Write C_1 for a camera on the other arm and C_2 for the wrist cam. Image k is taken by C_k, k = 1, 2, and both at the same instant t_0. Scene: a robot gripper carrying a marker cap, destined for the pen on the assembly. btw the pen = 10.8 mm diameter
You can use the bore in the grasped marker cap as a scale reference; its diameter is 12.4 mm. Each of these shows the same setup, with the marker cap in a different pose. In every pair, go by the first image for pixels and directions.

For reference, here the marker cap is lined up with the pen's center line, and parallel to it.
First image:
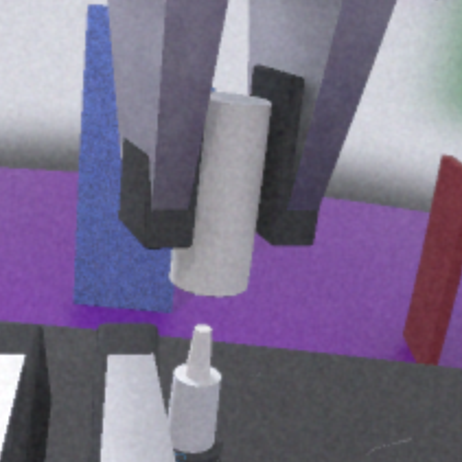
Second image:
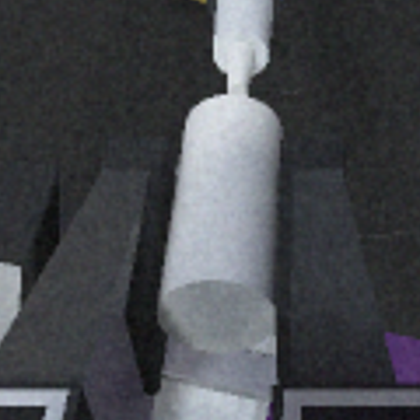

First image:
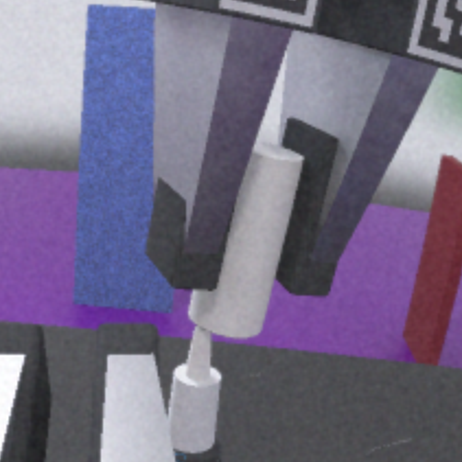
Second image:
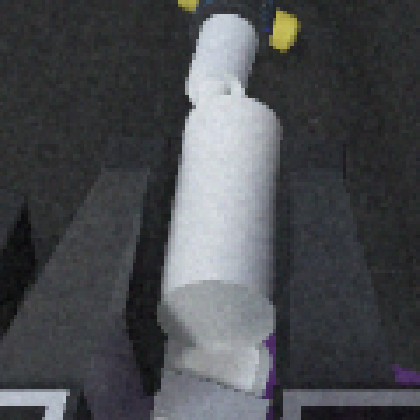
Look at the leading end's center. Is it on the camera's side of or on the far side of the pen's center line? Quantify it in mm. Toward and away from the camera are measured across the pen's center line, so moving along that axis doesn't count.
Far side, 3 mm
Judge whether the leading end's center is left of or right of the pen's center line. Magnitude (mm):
Right, 4 mm
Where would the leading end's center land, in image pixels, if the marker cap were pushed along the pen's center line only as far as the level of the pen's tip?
(224,325)

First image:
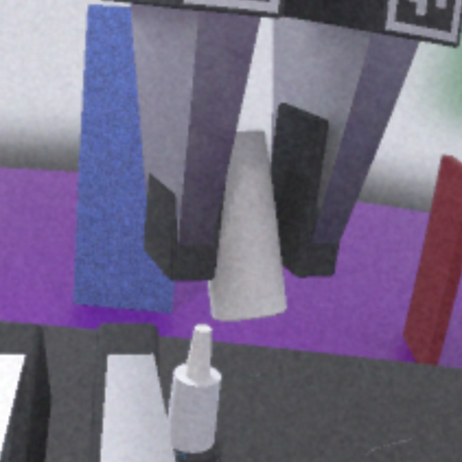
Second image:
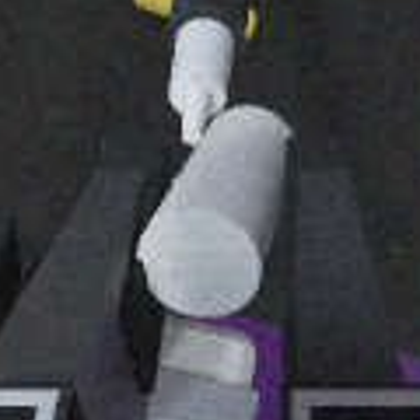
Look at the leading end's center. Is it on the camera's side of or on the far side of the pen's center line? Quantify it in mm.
Far side, 4 mm
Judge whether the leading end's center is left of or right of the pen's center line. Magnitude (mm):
Right, 9 mm
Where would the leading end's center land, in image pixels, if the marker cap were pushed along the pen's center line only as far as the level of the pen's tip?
(247,326)

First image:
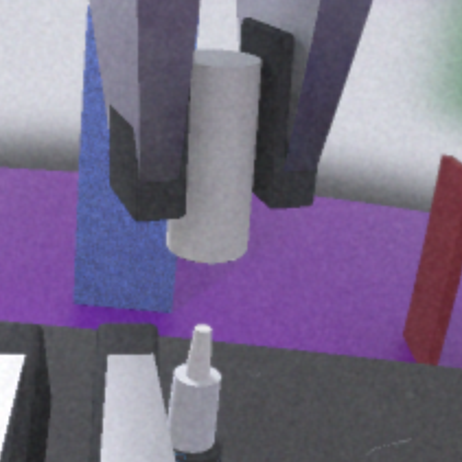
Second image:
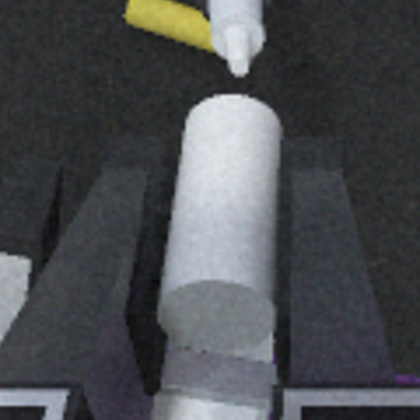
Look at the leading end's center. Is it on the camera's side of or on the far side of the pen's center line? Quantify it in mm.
Camera's side, 1 mm
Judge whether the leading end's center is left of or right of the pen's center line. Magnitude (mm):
Left, 1 mm
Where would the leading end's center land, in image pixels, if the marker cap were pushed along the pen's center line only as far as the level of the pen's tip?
(197,330)
